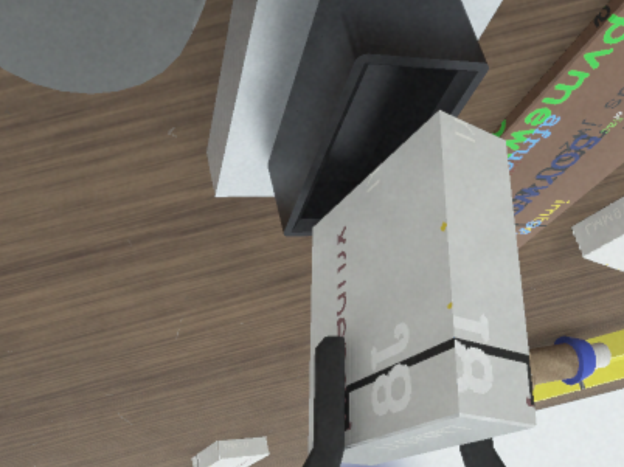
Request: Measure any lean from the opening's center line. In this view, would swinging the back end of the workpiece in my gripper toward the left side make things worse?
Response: Yes
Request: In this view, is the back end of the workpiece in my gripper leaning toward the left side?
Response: Yes
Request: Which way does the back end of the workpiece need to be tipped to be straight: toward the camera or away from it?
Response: The back end needs to be tipped away from the camera.
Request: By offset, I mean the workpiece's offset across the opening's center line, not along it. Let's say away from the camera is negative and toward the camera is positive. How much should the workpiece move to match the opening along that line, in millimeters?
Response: -1.0 mm
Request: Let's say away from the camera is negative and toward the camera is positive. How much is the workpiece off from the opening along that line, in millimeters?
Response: +1.0 mm
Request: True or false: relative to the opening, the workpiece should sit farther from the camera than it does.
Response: True
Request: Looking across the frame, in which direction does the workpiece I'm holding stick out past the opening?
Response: To the right.
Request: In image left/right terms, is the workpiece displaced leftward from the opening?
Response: No
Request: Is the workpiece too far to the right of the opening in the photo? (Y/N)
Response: Y
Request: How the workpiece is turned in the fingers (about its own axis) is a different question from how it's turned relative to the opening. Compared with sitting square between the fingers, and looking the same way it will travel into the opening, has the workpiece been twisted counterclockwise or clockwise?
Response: clockwise
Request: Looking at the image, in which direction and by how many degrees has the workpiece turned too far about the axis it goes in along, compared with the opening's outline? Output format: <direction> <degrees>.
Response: clockwise 13
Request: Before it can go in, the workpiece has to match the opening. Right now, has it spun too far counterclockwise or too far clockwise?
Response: clockwise
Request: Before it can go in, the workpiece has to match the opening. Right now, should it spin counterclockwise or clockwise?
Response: counterclockwise
